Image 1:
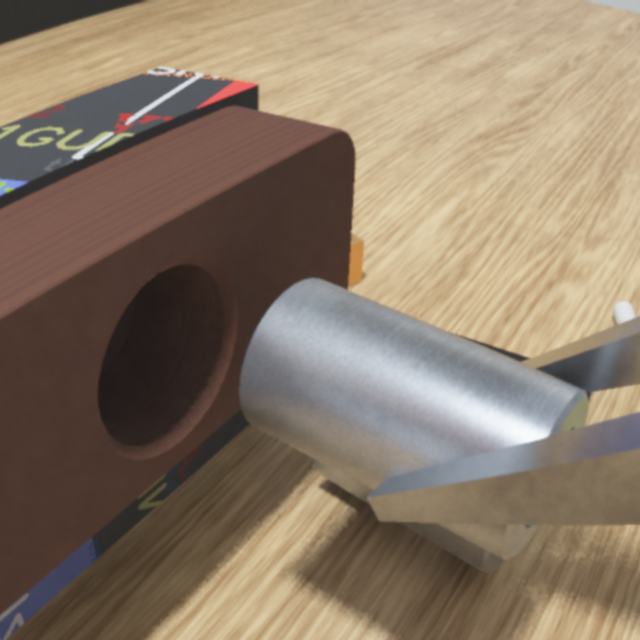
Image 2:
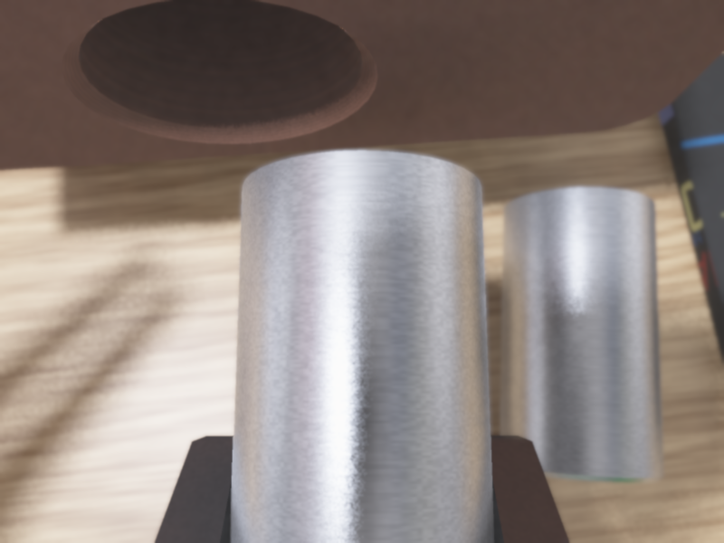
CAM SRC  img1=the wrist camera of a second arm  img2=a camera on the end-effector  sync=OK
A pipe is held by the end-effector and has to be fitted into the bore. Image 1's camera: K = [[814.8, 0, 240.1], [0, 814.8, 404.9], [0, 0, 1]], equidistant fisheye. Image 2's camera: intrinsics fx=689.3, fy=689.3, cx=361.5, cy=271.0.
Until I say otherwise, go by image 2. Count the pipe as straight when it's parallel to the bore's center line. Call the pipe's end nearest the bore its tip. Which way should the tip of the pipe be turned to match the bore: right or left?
Left
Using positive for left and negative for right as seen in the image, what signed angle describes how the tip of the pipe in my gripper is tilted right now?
-3.9°
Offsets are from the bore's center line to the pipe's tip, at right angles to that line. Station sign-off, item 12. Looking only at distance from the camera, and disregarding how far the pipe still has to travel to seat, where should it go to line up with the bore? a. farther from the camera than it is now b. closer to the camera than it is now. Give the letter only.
b
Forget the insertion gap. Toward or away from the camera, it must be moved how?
Toward the camera
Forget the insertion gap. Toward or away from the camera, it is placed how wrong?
Too far away from the camera
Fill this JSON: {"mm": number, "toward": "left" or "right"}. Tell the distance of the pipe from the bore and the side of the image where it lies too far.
{"mm": 17, "toward": "right"}
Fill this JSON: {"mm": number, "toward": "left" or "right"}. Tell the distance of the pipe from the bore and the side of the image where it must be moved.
{"mm": 17, "toward": "left"}
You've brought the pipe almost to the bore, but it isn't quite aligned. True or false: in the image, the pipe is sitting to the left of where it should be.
False
